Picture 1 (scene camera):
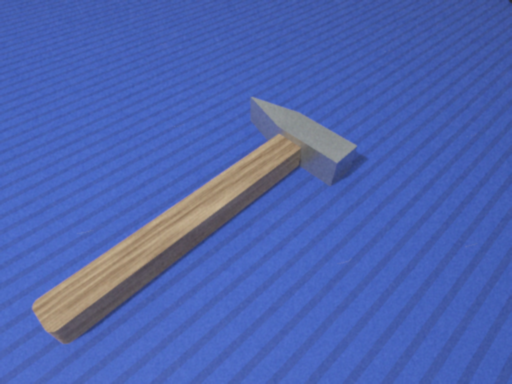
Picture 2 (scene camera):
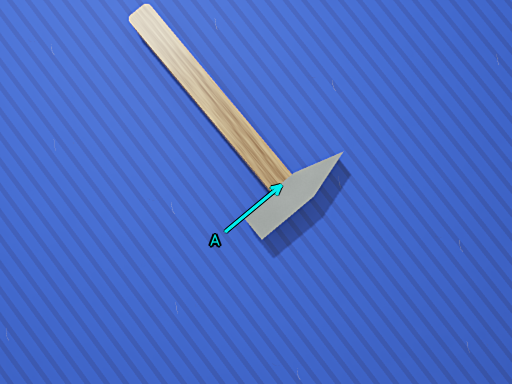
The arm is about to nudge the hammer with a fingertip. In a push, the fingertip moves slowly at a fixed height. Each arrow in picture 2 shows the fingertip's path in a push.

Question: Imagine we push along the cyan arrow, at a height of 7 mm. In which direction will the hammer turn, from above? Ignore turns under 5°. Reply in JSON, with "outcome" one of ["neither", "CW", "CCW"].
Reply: {"outcome": "neither"}
